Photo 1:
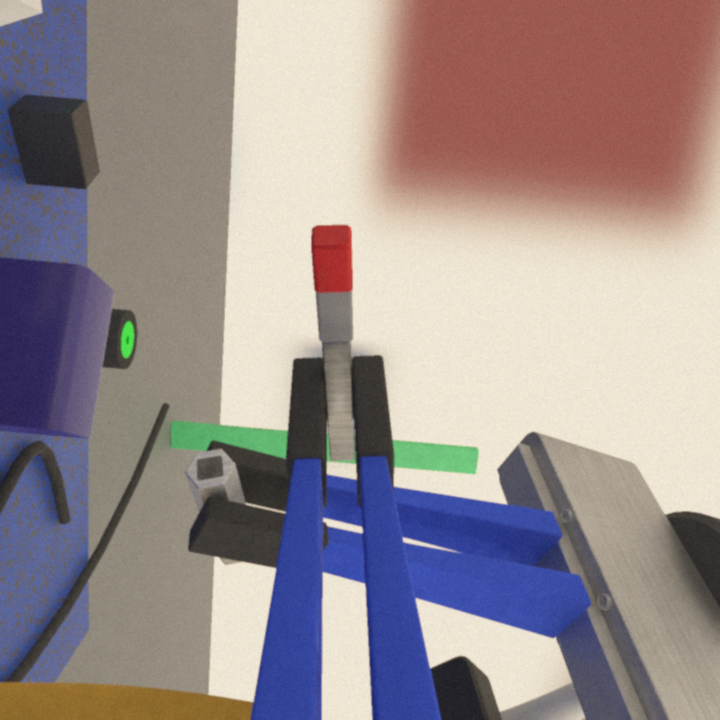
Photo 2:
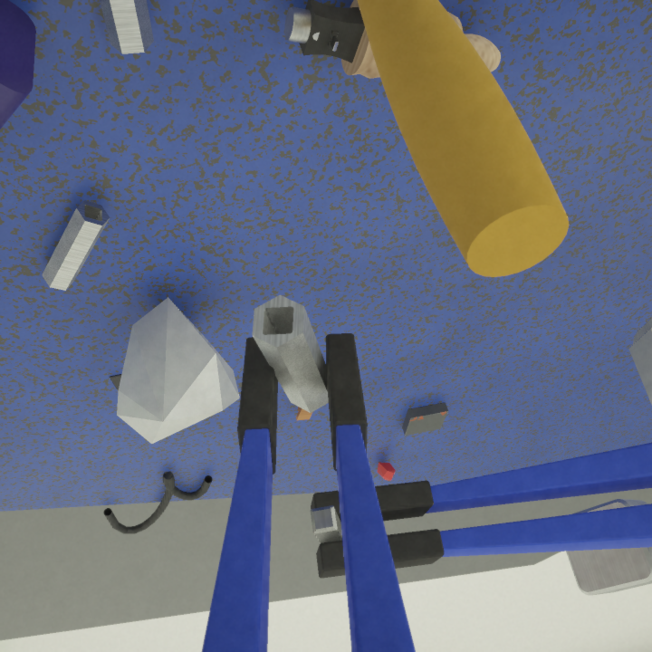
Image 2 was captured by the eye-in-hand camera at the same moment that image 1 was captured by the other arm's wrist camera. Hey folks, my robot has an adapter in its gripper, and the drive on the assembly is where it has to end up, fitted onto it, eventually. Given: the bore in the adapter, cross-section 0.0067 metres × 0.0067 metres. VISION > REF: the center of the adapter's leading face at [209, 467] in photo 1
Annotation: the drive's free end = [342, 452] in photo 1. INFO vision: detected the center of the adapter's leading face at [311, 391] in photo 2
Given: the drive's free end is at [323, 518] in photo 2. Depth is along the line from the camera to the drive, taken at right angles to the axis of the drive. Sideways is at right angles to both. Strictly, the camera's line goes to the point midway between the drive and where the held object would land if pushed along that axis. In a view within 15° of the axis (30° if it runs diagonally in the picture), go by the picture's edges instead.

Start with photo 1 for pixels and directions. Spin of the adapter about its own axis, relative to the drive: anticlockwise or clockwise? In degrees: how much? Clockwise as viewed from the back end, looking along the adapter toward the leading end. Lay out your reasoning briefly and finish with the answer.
Across its leading end, its midline runs from [186, 471] to [233, 463]
Matched to the drive, that would run from [186, 468] to [233, 467]
So it's rolled about 10° clockwise
Answer: Clockwise, 10°
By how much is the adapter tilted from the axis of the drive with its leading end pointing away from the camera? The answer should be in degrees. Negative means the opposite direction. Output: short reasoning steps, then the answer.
Leading end at [209, 467]
10 mm back along its center line: [216, 488]
If it were straight, that would be at [216, 489]
The difference has a component of 1.4 px further from the camera
At about 3.02 px/mm, that's 1.4 / 3.02 = 0.5 mm
Its back end leans asin(0.5 / 10) = 3° that way, so its leading end points nearer to the camera
Answer: -3
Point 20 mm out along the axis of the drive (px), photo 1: [344, 496]
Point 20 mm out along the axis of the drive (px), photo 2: [314, 502]
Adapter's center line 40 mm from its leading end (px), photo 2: [281, 327]
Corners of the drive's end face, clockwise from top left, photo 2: [311, 510], [331, 506], [334, 527], [314, 531]
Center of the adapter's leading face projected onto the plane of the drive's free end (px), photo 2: [312, 394]
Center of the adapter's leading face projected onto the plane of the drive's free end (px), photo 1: [208, 462]
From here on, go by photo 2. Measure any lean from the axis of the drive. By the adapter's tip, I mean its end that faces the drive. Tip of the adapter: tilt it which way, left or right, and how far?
3° to the left
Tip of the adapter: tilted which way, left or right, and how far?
3° to the right
